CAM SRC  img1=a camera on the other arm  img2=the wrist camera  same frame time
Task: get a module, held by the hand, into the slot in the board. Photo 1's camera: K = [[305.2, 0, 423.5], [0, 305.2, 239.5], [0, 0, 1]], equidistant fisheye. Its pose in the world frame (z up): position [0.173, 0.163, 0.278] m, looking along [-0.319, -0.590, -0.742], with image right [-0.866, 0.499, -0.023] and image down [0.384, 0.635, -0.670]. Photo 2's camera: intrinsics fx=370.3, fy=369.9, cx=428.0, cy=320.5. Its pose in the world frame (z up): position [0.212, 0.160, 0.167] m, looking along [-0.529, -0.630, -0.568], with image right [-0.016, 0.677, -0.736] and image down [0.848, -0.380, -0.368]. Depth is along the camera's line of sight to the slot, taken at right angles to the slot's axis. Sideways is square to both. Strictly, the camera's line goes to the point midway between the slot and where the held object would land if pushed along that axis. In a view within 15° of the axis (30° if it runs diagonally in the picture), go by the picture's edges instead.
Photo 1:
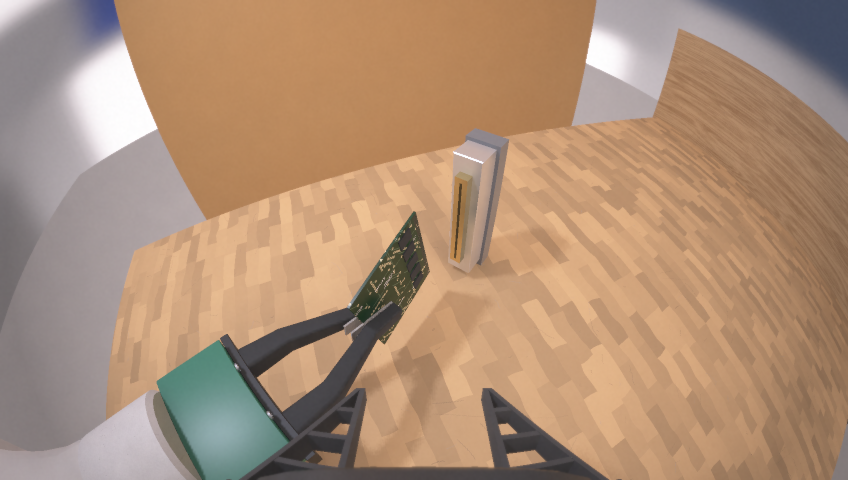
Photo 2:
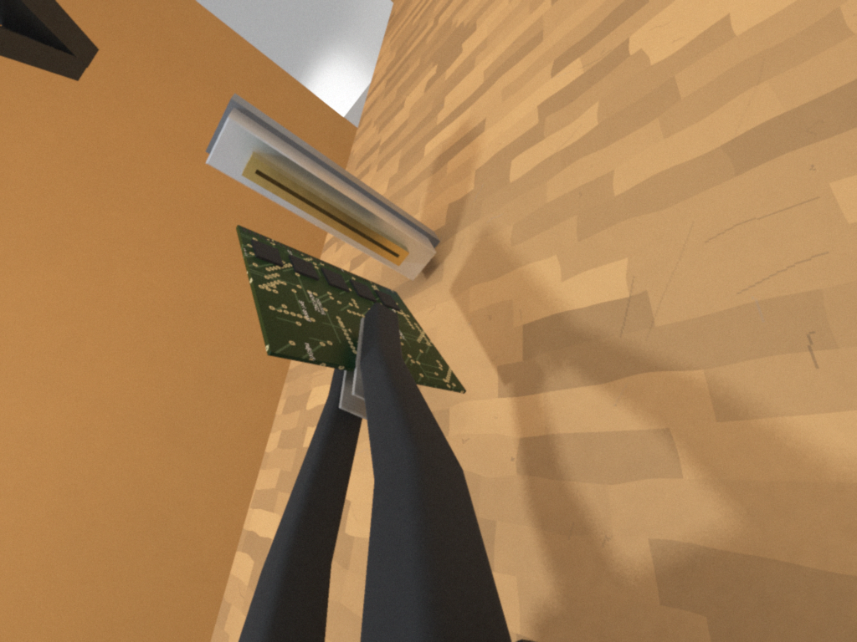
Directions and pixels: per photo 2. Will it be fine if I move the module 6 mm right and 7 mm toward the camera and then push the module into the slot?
Not yet. Swing the module's tail end 11.4° left and 2.9° toward the camera, pivoting on its leading end. Then make that move, and guide it straight in.
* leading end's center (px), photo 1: (423, 245)
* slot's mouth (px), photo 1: (457, 225)
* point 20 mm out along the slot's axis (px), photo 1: (443, 241)
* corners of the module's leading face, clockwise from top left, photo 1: (414, 212), (416, 213), (429, 270), (428, 269)
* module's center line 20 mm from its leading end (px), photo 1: (408, 268)
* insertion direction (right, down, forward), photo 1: [0.58, -0.61, 0.54]
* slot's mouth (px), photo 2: (336, 219)
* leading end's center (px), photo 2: (329, 265)
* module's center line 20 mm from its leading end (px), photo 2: (343, 290)
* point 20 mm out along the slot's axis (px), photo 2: (339, 237)
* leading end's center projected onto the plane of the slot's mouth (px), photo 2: (325, 233)
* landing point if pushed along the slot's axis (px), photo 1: (447, 219)
